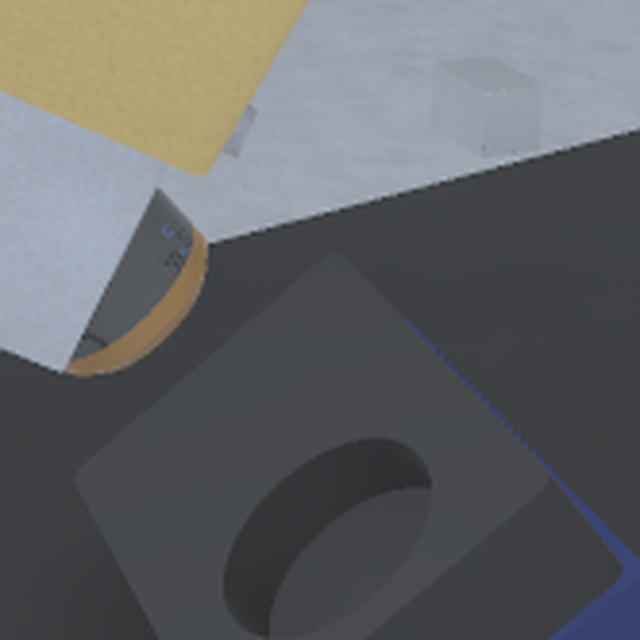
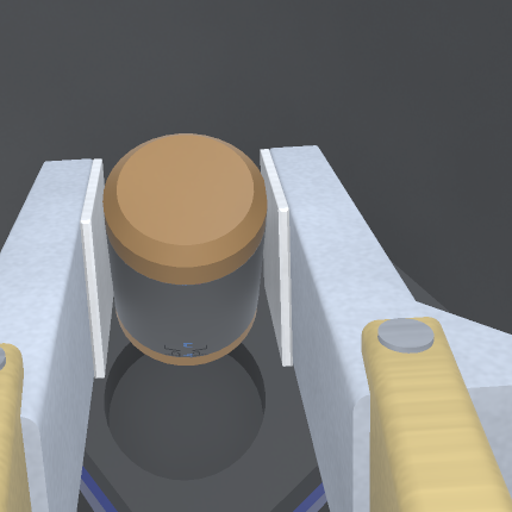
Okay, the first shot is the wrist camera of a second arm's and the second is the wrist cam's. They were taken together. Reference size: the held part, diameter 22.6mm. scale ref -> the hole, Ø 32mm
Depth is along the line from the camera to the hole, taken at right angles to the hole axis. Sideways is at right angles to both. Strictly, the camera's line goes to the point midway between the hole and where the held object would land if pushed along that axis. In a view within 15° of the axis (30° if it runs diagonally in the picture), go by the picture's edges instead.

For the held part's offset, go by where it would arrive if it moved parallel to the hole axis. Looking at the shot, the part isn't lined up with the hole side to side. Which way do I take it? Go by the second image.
Left
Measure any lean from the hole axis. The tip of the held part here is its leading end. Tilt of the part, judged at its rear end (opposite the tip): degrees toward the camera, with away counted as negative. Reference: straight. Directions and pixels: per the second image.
-3°
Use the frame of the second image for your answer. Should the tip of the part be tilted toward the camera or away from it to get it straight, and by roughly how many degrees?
Away from the camera, 3°
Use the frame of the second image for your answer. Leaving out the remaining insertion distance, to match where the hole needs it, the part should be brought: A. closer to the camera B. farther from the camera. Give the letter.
B
